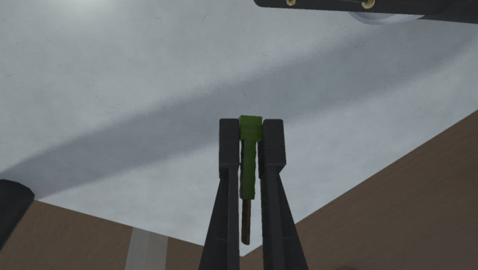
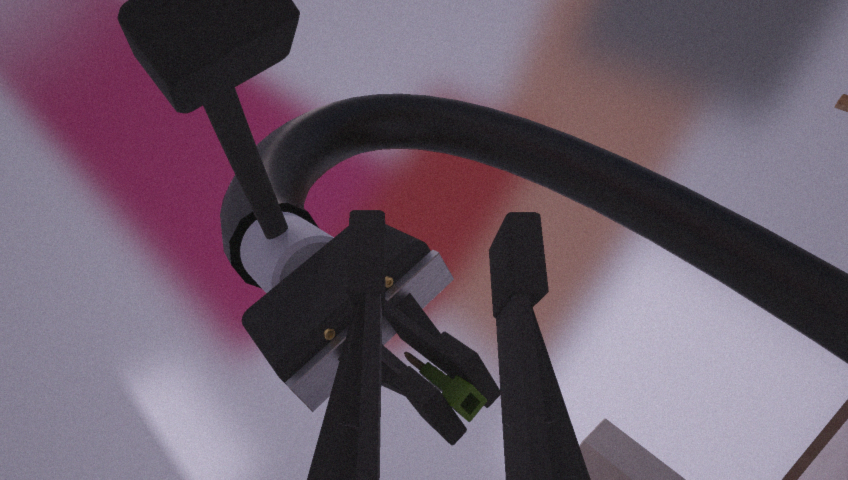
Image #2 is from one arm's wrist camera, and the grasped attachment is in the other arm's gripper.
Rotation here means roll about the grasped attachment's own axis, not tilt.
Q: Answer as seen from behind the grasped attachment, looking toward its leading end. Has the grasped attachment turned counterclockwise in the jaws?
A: No

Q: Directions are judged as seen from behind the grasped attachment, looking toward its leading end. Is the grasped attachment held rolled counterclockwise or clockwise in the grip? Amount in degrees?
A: Clockwise, 6°
